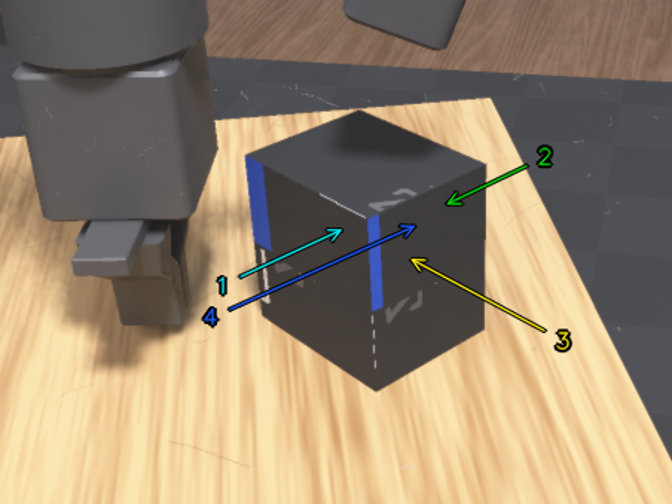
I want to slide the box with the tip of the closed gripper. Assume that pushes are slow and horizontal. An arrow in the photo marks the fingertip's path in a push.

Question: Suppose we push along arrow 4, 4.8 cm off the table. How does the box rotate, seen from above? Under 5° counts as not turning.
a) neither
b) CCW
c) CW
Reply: b
